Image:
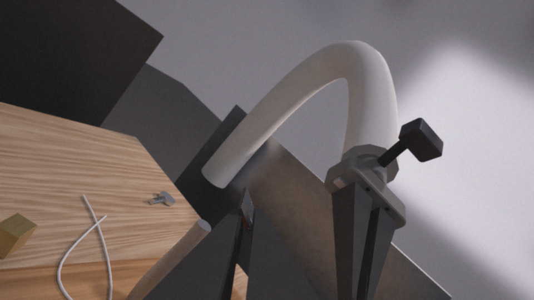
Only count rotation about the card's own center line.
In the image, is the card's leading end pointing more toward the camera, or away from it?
away
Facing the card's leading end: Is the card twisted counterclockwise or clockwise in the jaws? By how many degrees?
18° clockwise
